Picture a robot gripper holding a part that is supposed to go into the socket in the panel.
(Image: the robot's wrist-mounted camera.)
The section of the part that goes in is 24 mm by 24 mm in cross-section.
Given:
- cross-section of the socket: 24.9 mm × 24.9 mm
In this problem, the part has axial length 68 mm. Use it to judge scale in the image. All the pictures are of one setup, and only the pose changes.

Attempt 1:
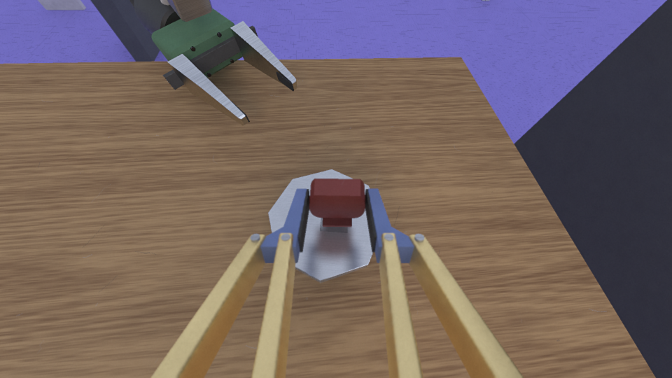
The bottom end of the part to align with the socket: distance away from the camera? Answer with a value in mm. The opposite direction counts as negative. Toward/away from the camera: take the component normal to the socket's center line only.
0

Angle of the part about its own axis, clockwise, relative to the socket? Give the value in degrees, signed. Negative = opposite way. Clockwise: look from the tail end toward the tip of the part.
-4

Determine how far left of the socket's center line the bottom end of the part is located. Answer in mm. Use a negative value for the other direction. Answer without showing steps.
-2

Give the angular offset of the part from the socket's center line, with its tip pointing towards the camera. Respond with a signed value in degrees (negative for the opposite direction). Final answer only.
-10

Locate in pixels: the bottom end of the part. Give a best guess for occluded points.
(337, 213)

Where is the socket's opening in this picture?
(334, 218)

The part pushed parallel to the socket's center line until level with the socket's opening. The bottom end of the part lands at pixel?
(336, 219)

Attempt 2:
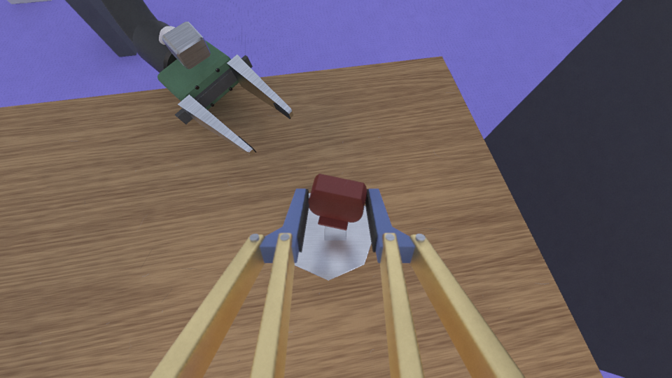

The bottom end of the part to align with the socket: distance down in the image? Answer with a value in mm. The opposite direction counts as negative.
-3

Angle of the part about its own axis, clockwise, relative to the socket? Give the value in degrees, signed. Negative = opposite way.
11

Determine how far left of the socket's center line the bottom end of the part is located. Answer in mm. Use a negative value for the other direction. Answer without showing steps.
0

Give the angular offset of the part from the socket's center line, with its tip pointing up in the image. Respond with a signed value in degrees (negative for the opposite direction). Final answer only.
2

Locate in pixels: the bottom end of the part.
(334, 215)

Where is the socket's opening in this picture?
(335, 229)

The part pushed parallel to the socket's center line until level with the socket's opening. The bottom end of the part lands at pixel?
(335, 232)

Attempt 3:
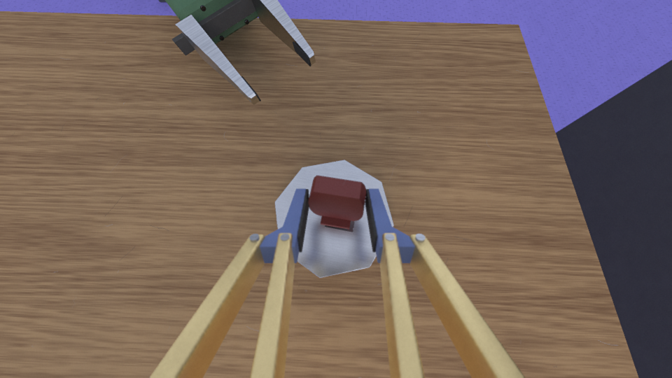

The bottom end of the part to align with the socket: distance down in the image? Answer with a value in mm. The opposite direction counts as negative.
0

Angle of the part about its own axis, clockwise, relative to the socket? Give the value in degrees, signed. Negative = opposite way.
-2

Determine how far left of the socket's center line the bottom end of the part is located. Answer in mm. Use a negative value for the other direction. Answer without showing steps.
4

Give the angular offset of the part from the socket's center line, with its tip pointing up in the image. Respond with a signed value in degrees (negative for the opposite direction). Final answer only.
0

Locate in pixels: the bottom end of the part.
(337, 214)

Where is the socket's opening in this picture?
(341, 215)

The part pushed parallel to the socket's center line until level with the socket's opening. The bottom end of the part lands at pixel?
(337, 215)

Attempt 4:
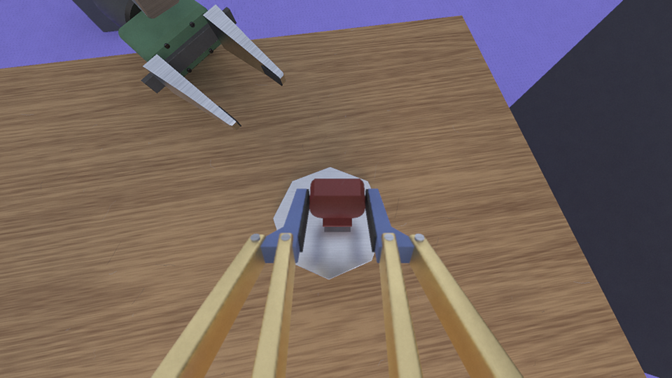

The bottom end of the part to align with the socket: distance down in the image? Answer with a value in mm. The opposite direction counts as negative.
0

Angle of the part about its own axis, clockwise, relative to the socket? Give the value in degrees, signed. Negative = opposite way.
0

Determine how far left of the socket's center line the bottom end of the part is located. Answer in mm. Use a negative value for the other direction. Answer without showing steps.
0

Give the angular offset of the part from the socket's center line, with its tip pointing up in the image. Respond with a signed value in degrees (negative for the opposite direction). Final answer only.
0

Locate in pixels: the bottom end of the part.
(337, 213)

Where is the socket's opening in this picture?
(337, 218)

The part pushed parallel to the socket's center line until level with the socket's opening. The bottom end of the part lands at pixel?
(337, 218)

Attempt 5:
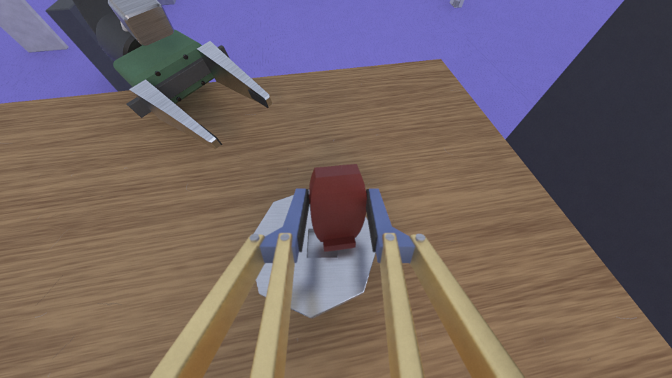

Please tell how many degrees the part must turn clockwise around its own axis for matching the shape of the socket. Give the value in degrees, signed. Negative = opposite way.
8

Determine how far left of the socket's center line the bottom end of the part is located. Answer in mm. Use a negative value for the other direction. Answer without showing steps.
-12

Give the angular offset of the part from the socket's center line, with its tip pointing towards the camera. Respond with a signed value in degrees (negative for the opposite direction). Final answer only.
17

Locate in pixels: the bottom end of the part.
(337, 239)

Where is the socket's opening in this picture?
(322, 242)

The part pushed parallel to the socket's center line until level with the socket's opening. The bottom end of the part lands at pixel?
(337, 242)

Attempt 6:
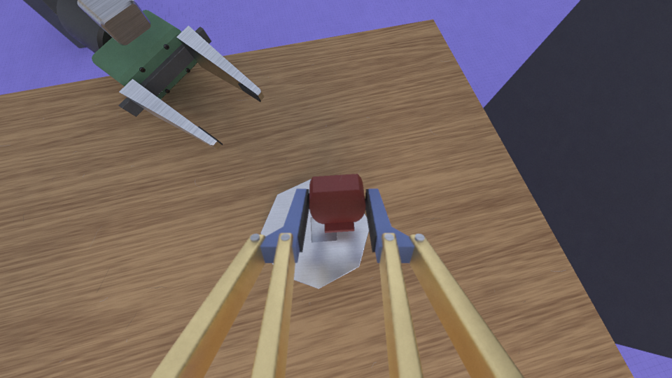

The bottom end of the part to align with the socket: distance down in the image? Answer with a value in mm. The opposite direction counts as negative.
3

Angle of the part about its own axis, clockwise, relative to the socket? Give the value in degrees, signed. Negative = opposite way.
1

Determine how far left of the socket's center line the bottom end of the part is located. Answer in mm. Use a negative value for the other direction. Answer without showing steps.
-15

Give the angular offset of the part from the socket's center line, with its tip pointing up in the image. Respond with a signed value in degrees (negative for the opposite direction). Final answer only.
-6

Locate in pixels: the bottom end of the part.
(339, 219)

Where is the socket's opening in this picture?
(323, 228)

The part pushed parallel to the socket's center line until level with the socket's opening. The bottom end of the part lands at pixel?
(338, 226)

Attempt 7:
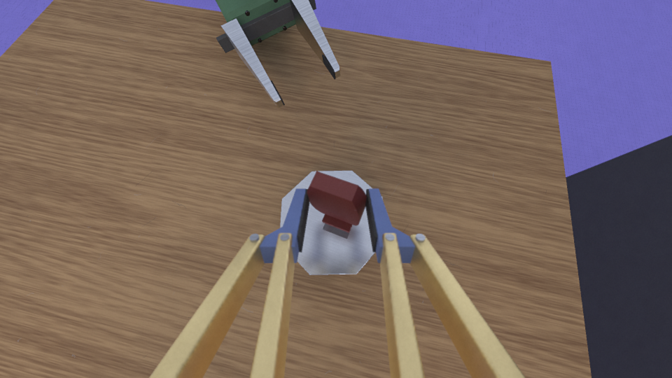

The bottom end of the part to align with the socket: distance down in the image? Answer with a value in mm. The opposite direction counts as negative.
1

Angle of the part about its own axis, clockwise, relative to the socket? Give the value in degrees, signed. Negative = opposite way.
1

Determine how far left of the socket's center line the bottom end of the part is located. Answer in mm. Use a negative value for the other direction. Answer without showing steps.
-2

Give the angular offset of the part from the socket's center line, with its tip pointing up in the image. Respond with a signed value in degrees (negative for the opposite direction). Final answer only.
-3

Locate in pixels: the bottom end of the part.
(341, 215)

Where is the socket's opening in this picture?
(339, 221)

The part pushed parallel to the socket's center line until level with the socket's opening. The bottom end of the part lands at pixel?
(341, 220)

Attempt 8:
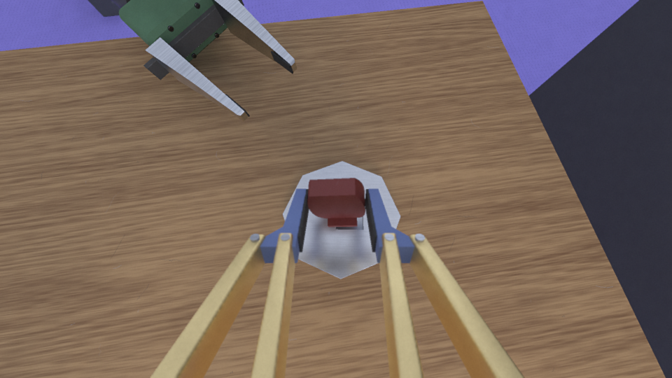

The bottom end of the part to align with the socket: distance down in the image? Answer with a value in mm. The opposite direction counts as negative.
0

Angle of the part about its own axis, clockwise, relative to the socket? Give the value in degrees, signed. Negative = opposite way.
-1

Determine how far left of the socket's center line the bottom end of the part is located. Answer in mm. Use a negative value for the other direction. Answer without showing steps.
6

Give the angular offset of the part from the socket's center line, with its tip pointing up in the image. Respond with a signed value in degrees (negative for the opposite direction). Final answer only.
-2

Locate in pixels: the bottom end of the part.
(343, 213)

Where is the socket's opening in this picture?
(349, 215)

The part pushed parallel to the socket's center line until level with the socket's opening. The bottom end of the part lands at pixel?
(342, 216)
